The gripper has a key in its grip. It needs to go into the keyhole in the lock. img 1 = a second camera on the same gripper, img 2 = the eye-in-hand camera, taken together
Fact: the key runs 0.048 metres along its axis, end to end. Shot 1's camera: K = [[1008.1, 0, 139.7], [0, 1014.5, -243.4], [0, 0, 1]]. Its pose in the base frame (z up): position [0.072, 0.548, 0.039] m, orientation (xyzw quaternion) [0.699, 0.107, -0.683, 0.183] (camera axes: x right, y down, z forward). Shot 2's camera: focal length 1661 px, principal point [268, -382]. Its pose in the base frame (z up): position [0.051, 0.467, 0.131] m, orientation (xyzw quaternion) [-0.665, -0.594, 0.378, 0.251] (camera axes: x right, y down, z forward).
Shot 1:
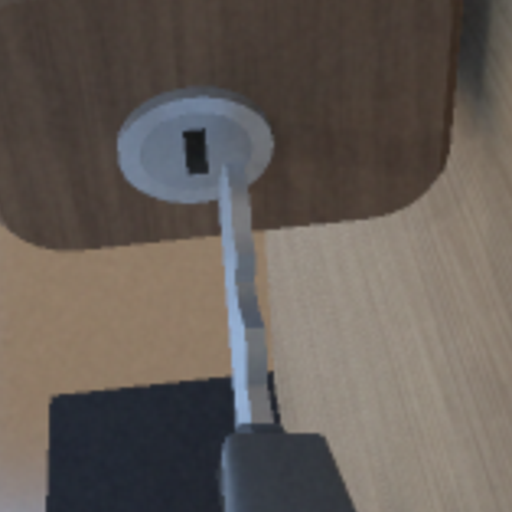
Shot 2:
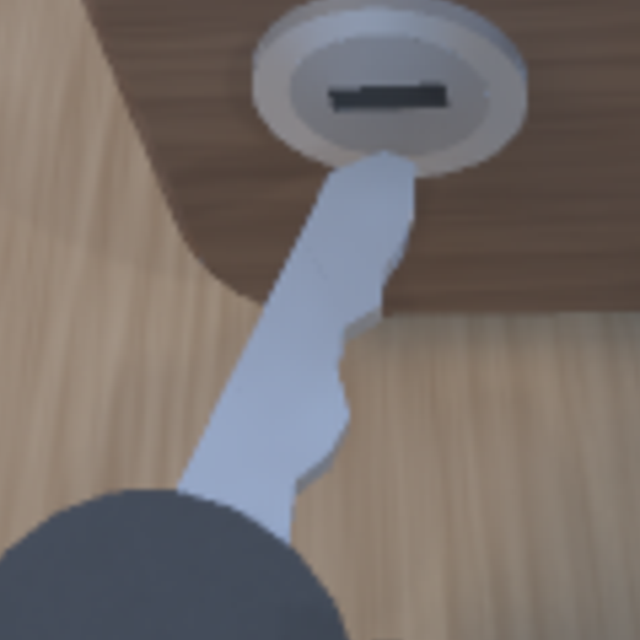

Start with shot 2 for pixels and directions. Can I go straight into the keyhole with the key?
Not yet. Tilt the key's rear end 19° right, pivoting on its tip. Roll it 12° counterclockwise, as seen from its rear end. Move the key 1 mm left and 4 mm closer to the camera. Then push it straight in.

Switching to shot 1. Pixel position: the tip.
[232, 166]

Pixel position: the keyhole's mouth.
[196, 152]

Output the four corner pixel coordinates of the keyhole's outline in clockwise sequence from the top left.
[182, 130], [204, 128], [208, 173], [187, 175]

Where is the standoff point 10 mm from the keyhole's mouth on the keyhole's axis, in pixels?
[205, 227]

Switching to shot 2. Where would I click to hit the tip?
[399, 166]

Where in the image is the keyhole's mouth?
[388, 97]

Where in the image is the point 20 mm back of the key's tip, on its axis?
[276, 436]

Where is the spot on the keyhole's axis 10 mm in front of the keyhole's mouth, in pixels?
[381, 230]

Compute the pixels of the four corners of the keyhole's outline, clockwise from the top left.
[326, 88], [444, 83], [449, 106], [333, 111]

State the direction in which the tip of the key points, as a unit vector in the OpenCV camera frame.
[0.42, -0.58, 0.70]

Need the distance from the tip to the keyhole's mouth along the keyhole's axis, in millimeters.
3

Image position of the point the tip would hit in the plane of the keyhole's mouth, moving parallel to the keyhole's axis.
[400, 132]

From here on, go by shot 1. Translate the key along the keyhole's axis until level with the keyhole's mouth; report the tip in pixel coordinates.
[229, 147]

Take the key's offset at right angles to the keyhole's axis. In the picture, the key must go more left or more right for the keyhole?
More left

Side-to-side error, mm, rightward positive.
4 mm
